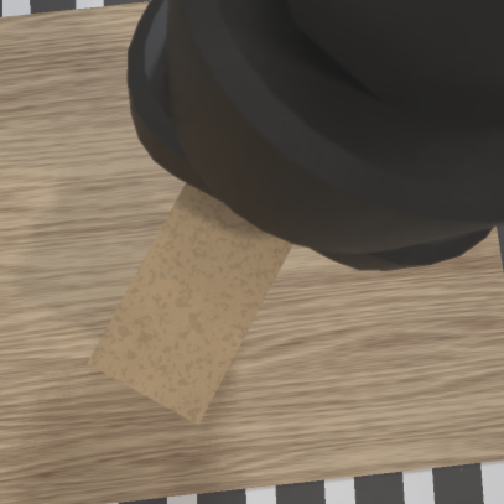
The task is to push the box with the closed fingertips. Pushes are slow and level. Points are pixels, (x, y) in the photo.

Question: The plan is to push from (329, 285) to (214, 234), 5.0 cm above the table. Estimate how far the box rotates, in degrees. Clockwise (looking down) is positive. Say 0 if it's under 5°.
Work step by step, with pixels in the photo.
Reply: In the photo, it goes mostly left.
The center of mass is at (184, 300).
The push's line passes above the center of mass.
Pushing left, above the center of mass, turns it counterclockwise.
Answer: -38
